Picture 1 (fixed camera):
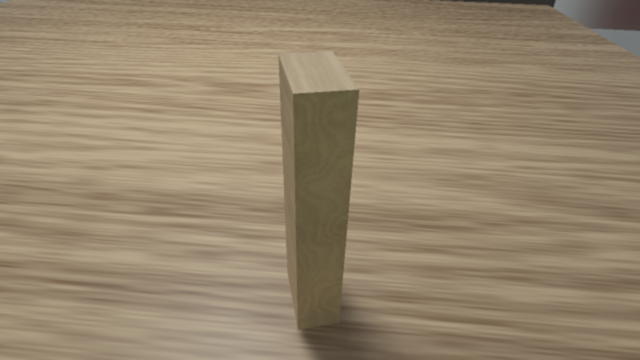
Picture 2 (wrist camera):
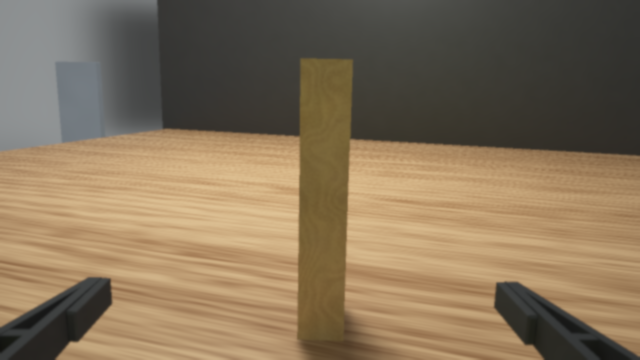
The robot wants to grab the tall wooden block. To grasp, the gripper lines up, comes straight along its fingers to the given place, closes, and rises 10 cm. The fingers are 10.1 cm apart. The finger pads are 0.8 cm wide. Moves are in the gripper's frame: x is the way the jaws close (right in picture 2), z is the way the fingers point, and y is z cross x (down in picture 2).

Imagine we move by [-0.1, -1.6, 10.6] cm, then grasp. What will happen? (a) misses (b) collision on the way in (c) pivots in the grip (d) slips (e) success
e

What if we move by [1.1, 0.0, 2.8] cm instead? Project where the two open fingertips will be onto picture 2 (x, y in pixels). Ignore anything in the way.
[182, 253] and [495, 257]

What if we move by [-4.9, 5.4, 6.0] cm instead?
[57, 352] and [307, 354]

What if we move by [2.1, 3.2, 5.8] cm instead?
[231, 304] and [485, 306]

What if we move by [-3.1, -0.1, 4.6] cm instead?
[76, 231] and [361, 235]

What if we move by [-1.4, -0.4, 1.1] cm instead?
[75, 258] and [432, 262]

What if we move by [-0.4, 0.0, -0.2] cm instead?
[94, 292] and [481, 296]
